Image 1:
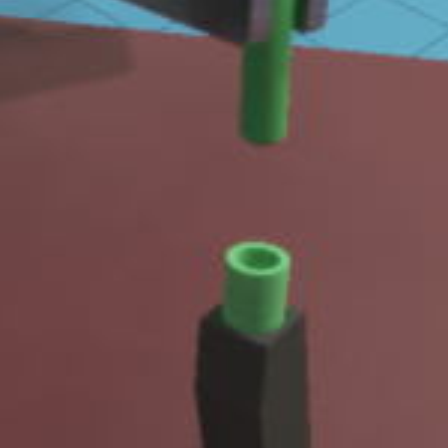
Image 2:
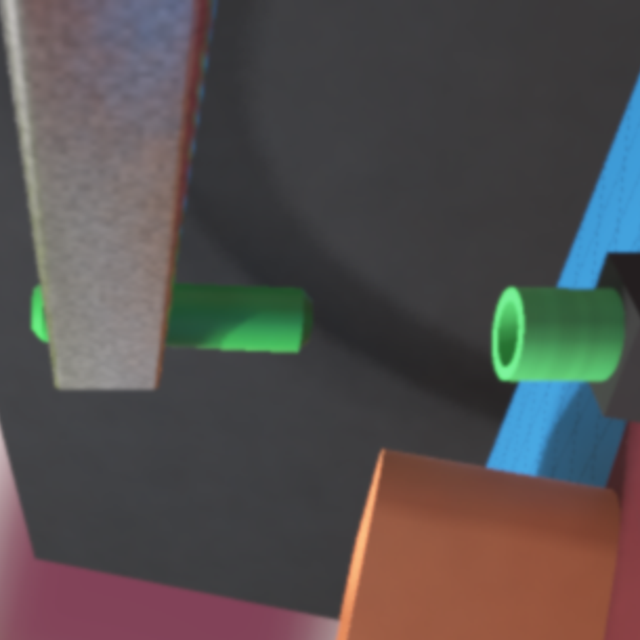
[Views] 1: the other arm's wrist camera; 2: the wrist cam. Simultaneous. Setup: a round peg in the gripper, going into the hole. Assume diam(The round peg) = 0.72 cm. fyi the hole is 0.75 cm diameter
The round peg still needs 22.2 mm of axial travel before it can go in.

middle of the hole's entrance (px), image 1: [258, 258]
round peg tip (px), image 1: [261, 139]
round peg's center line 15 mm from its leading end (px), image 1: [266, 46]
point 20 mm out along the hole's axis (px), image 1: [268, 146]
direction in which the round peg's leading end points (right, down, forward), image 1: [-0.07, 0.82, 0.56]
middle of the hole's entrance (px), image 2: [507, 334]
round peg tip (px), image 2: [309, 320]
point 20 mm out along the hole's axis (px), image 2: [332, 334]
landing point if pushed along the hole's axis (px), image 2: [501, 321]
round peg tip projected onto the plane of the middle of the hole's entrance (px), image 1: [250, 265]

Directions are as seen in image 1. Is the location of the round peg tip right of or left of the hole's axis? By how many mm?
left, 1 mm

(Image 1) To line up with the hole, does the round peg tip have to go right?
yes

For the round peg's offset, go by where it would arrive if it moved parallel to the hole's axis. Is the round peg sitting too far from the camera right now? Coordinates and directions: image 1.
No

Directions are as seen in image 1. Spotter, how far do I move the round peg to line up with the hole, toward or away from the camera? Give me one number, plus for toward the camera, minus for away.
-3 mm

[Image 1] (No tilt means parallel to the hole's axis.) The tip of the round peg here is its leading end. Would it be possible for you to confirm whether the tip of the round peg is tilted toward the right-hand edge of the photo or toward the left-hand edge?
It is tilted toward the right-hand edge.
